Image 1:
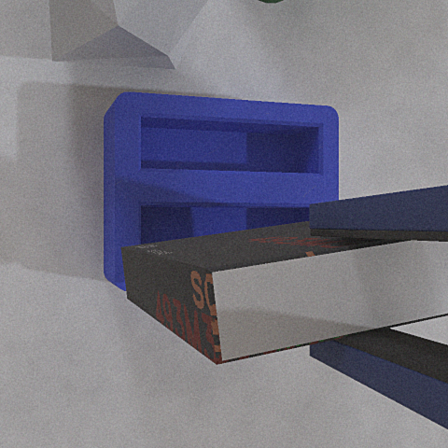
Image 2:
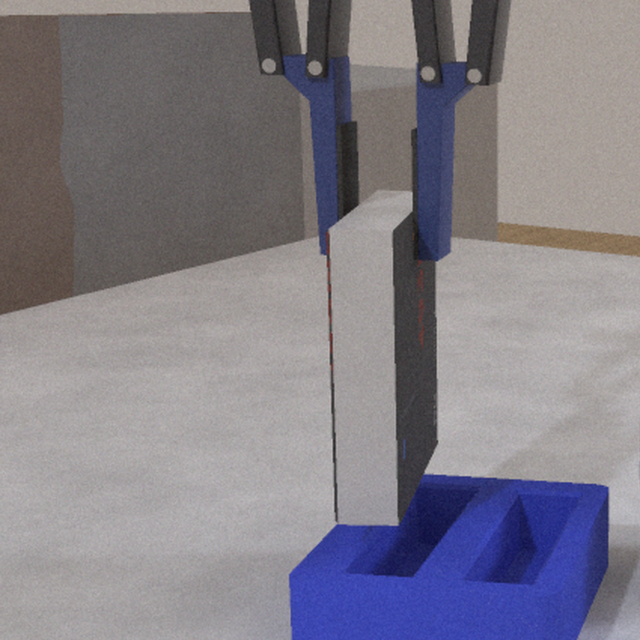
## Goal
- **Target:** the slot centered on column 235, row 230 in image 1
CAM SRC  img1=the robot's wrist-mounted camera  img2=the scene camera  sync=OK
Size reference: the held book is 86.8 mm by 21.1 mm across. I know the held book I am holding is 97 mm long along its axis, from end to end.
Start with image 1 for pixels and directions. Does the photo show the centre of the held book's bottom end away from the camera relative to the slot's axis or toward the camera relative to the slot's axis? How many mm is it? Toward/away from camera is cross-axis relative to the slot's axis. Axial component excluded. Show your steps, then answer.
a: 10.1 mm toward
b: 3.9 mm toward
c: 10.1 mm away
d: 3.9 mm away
Image 1: leading end at [222, 257], slot at [235, 230]
Image 2: leading end at [390, 482], slot at [414, 525]
Let g be the gap along the axis, d the offset away from image 1's camera, and s the offset downward in image 1
s ≈ 12.5 mm
In image 1 it looks -5.3 mm out along the axis: 0.41 g + 0.91 d - 0.06 s = -5.3
In image 2 it looks 15.6 mm out along the axis: 0.94 g - 0.32 d + 0.13 s = 15.6
Solving: g = 11.4 mm, d = -10.1 mm
So: a
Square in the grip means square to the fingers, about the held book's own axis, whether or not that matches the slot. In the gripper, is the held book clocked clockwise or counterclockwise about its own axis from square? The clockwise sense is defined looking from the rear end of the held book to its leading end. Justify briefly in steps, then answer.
Across its leading end, its midline runs from [219, 235] to [224, 279]
Square in the fingers, that would run from [222, 235] to [222, 279]
So it's rolled about 7° counterclockwise
So: Counterclockwise
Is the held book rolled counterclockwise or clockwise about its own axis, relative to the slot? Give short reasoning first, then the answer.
Across its leading end, its midline runs from [219, 235] to [224, 279]
Matched to the slot, that would run from [222, 235] to [222, 279]
So it's rolled about 7° counterclockwise
So: Counterclockwise
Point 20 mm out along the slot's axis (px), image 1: [255, 231]
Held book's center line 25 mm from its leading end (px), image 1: [248, 262]
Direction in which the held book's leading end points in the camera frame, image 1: [-0.25, 0.00, 0.97]
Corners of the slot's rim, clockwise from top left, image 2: [416, 483], [476, 487], [410, 575], [340, 571]
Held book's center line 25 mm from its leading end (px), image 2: [389, 414]
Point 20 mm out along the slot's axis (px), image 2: [413, 471]
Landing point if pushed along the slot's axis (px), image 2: [391, 512]
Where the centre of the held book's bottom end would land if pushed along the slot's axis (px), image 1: [212, 255]
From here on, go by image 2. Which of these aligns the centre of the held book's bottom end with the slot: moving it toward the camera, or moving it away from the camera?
Toward
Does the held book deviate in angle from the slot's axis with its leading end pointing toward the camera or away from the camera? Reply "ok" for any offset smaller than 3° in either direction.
ok
